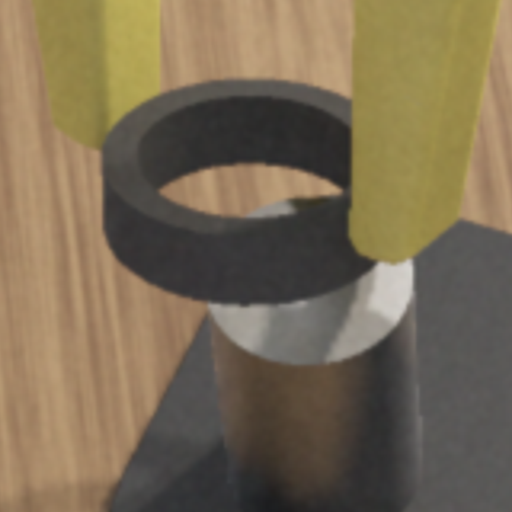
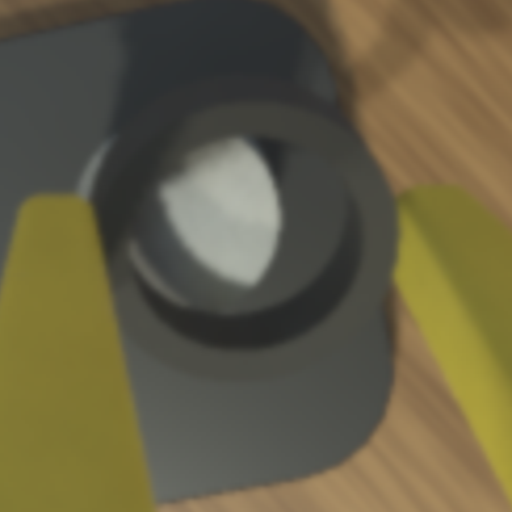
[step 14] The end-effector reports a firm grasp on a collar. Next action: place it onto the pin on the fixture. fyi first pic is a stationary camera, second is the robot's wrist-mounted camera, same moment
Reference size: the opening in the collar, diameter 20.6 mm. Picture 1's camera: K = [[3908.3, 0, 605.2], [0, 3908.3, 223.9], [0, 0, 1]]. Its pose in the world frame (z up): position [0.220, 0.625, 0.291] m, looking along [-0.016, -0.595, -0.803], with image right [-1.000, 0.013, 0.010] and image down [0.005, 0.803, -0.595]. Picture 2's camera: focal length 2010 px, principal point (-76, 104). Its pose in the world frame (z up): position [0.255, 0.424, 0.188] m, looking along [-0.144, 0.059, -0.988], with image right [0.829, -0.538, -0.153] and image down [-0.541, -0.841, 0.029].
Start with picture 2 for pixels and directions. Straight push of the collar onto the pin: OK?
Not yet. Swing the collar's rear end 9° left and 18° toward the top of the picture, pivoting on its leading end. Shift the collar 5.5 mm left and 1.0 mm toward the bottom of the picture. Then guide it straight on.
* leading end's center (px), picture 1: (250, 225)
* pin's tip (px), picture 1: (309, 279)
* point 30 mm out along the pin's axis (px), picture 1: (291, 77)
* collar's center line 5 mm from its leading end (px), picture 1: (250, 179)
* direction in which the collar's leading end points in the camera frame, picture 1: [-0.05, 0.83, 0.55]
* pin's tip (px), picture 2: (175, 217)
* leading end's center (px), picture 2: (233, 212)
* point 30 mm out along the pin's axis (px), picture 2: (164, 249)
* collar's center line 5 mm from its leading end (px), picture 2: (242, 234)
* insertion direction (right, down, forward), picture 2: [0.15, -0.03, 0.99]
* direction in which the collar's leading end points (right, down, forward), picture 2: [0.00, -0.34, 0.94]
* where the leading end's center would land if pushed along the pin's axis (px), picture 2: (234, 207)
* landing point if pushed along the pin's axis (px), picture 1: (254, 261)
